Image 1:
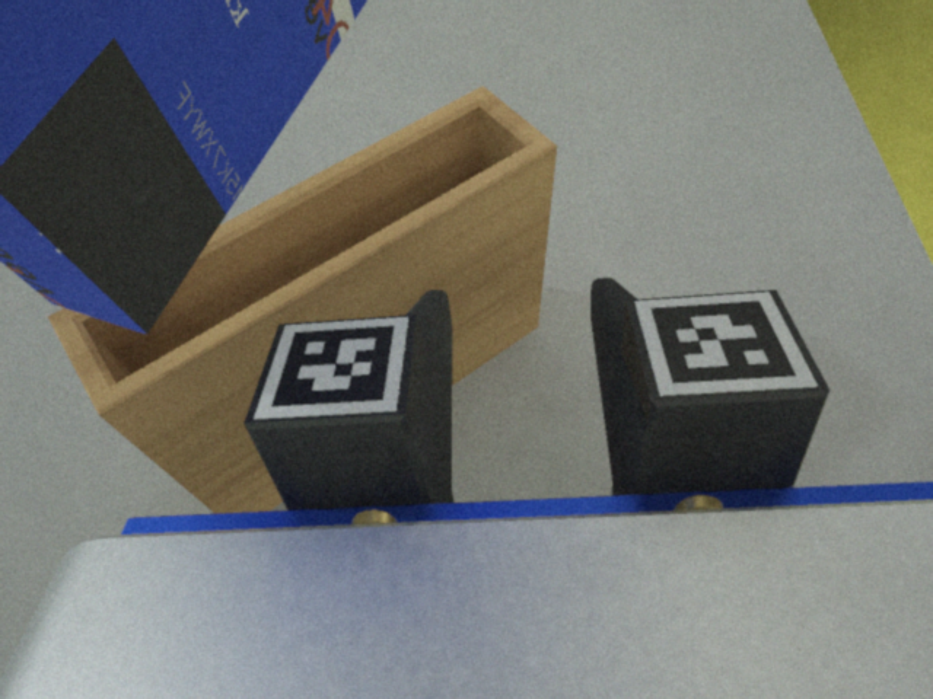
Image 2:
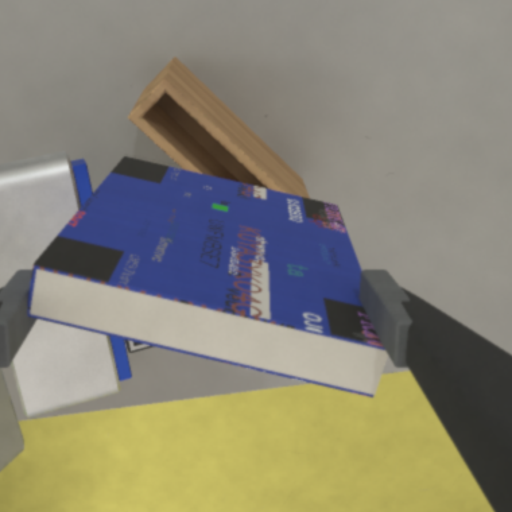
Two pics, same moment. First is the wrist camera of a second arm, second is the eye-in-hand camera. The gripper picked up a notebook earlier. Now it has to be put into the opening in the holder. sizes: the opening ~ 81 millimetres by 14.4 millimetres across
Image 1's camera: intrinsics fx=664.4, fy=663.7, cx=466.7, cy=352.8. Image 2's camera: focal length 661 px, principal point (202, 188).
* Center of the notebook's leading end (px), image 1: (270, 77)
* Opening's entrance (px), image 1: (319, 223)
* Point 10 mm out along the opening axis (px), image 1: (305, 181)
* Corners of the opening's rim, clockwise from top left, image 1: (78, 318), (479, 102), (527, 142), (113, 380)
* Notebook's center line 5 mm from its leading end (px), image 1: (256, 45)
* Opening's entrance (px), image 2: (226, 173)
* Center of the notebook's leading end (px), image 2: (226, 196)
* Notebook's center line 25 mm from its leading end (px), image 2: (223, 218)
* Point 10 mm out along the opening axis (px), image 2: (226, 180)
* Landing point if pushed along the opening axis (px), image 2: (225, 172)
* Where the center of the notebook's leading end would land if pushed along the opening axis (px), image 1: (319, 224)

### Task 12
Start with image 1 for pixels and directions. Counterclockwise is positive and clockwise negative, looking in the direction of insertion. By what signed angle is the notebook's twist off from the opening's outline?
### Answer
+32°

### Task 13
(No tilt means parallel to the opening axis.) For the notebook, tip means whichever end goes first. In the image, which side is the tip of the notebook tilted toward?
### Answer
Right

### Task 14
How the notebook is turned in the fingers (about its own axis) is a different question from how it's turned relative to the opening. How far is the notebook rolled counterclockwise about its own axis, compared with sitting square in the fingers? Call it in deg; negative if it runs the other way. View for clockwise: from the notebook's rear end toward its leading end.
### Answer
-12

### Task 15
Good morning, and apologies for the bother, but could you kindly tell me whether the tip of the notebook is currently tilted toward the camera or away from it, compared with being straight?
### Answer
Away

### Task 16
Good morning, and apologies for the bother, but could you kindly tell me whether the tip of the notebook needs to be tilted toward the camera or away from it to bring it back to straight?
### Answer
Toward

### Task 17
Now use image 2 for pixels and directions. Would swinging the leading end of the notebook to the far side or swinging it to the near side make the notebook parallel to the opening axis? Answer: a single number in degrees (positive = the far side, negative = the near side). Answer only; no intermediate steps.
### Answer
-3

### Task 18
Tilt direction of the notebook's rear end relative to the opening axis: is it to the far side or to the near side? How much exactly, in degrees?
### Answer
3 degrees to the near side
